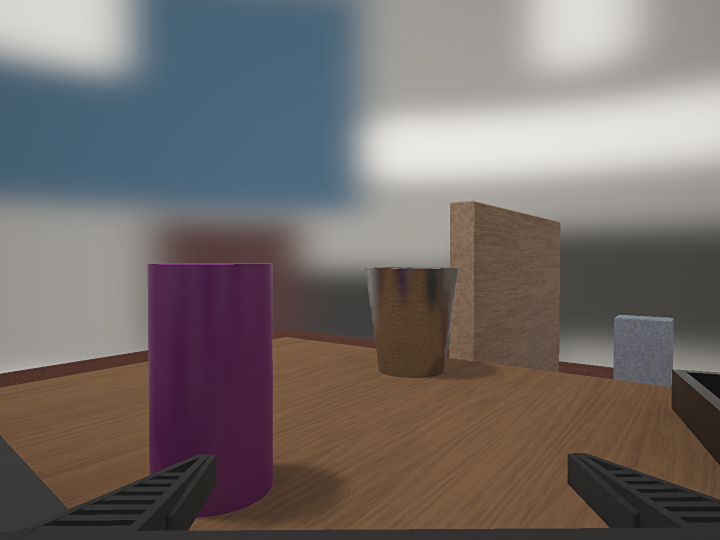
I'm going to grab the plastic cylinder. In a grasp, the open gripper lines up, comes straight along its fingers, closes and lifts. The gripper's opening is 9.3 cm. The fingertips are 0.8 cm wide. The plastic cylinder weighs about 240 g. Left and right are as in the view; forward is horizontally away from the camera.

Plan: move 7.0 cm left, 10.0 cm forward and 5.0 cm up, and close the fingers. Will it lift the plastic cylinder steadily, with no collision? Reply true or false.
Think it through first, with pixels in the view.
Open fingertips: [129, 271] and [329, 271]
Their height above the table: 10.4 cm
Way in: clear.
The fingers overlap it by 2.3 cm from their tips.
Width at the pads: 5.5 cm
Once gripped, the pads press on it about 15° from head-on.
Weight: about 240 g
Center of mass: [212, 375]
The pads can hold that.
Answer: true

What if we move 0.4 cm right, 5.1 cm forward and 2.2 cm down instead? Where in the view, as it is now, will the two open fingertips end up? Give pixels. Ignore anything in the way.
[269, 470] and [519, 469]

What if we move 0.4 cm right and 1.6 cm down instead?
[231, 530] and [580, 528]
